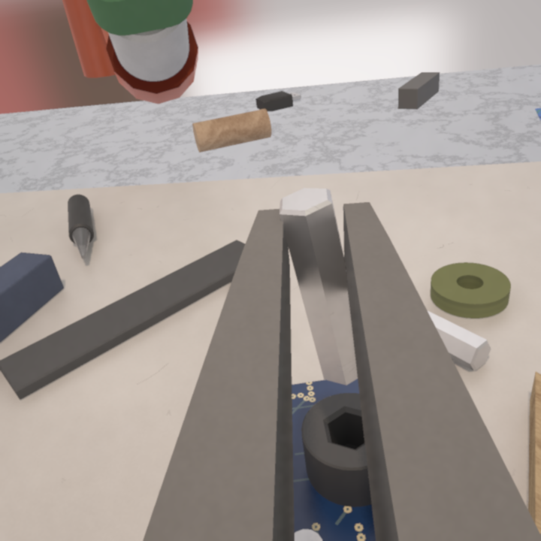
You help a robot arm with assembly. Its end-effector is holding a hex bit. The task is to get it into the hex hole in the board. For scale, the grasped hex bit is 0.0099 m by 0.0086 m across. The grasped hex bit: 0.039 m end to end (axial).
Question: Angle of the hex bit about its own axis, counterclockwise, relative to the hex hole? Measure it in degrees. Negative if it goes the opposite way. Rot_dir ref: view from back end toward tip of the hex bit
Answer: -7
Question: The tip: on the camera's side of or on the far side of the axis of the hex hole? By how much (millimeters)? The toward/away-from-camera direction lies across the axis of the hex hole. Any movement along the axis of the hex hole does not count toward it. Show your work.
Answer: Tip at x=344, y=369, hex hole at x=350, y=427
Gap along the axis ≈ 19.1 mm
Pushed straight in, it lands at x=348, y=433
Its miss has a component of 6.3 px towards the camera
Scale that way ≈ 3.58 px/mm
Offset = 6.3 / 3.58 = 1.8 mm
Answer: 1.8 mm to the camera's side
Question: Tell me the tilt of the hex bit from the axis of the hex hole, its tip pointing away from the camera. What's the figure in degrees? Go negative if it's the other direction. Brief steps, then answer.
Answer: Tip at x=344, y=369
30 mm back along its center line: x=315, y=243
If it were straight, that would be at x=336, y=239
The difference has a component of 2.0 px towards the camera
At about 2.83 px/mm, that's 2.0 / 2.83 = 0.7 mm
Its back end leans asin(0.7 / 30) = 1° that way, so its tip points away from the camera
Answer: 1
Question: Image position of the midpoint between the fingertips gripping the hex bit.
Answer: x=315, y=233
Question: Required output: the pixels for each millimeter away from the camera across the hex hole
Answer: 3.5
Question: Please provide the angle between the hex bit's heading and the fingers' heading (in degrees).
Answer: 99
